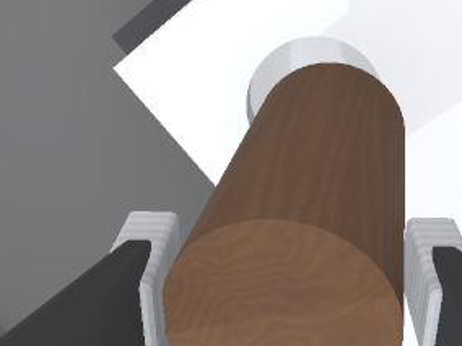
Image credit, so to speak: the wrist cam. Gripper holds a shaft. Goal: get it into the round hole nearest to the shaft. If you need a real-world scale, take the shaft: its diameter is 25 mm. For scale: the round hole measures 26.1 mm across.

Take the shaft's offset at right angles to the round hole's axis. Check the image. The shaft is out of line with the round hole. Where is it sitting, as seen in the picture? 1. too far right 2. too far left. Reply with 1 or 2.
1

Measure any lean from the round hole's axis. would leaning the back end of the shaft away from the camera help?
no

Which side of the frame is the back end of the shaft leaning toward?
Left

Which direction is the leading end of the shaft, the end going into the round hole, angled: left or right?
right
